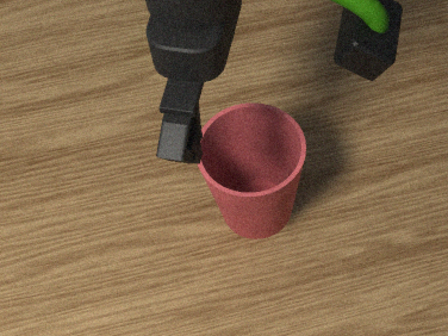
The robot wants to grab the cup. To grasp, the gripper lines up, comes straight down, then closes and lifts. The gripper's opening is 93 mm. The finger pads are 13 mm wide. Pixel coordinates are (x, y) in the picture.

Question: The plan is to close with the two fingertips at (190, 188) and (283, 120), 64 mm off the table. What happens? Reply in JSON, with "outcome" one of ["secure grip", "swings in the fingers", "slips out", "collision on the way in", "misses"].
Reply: {"outcome": "secure grip"}
